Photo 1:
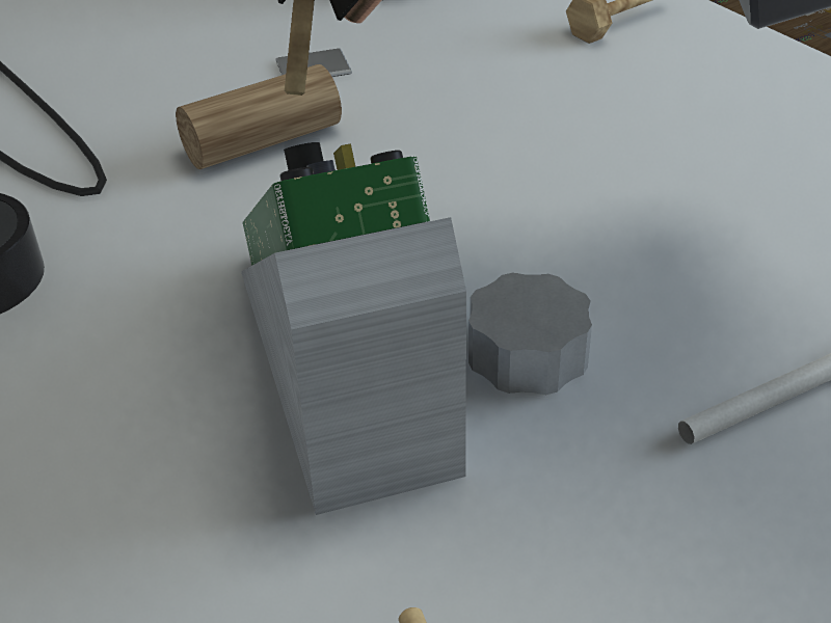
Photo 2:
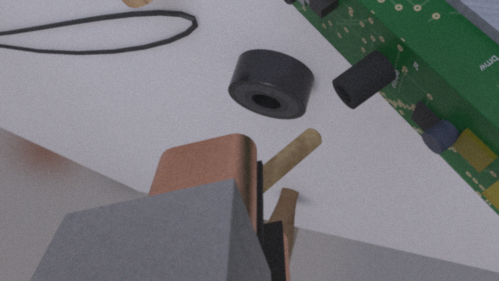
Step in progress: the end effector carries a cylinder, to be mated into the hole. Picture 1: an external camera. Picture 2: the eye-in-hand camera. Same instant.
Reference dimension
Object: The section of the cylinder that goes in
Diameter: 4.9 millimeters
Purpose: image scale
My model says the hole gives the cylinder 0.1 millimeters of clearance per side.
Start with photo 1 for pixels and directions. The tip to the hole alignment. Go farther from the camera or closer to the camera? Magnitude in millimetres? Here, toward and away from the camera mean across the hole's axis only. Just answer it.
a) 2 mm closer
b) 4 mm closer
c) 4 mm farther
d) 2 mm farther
c
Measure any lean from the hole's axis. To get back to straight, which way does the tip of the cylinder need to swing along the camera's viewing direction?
Toward the camera
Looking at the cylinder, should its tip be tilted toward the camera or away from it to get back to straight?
toward
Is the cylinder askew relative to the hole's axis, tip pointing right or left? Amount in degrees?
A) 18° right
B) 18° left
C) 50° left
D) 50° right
B
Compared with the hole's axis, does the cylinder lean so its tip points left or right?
left
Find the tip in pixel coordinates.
x=294, y=94
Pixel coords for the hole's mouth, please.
x=301, y=146
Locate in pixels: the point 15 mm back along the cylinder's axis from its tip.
x=300, y=30
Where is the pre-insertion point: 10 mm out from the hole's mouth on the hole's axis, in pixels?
x=293, y=105
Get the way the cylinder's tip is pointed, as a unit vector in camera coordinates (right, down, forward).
[-0.12, 0.98, 0.14]
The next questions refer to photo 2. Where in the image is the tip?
x=315, y=135
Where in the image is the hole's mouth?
x=343, y=94
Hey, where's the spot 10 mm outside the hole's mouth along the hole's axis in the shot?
x=311, y=117
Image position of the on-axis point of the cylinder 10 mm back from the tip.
x=286, y=159
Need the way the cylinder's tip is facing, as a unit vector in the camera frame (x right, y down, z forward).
[0.73, -0.56, 0.39]
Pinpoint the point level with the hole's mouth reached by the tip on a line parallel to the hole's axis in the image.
x=355, y=106
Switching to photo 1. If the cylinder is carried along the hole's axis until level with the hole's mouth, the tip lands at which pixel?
x=304, y=143
